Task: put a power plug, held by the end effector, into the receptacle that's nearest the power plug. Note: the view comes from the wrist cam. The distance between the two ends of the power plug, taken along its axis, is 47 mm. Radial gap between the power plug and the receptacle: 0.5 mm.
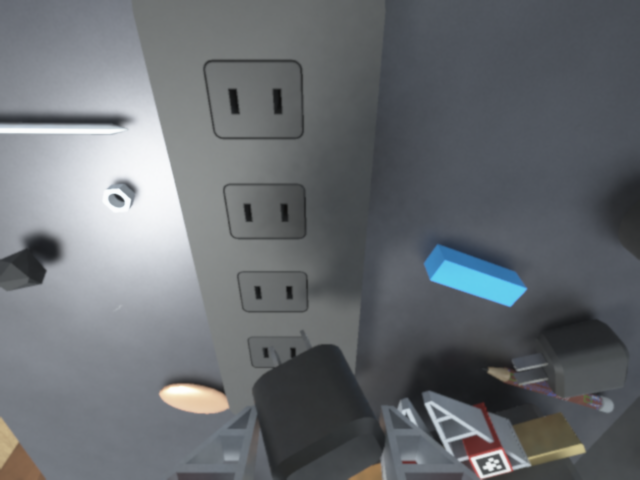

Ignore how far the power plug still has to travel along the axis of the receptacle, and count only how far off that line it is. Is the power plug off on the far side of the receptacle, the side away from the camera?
Yes
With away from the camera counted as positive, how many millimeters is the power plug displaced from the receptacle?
7 mm
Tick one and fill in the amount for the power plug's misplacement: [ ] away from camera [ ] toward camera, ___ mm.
Away from camera, 7 mm
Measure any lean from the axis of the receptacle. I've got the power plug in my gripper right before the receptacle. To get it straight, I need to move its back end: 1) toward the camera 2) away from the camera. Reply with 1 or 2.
2
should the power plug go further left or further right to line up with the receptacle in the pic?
further left
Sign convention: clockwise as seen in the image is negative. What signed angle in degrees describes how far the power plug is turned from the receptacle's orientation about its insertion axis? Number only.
19
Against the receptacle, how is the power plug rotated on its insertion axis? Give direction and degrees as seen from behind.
Anticlockwise 19°
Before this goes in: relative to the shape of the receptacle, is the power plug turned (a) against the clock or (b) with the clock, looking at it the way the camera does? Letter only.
a
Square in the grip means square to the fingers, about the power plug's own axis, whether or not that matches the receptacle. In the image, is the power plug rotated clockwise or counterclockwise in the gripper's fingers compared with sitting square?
counterclockwise
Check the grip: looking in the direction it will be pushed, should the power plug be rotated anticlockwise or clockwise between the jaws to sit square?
It should be rotated clockwise between the jaws.
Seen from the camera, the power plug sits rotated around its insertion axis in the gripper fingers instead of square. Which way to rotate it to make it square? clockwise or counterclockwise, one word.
clockwise
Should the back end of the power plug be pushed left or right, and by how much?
Left, 19°
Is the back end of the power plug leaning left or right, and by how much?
Right, 19°
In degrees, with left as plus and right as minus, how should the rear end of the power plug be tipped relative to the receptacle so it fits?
+19°
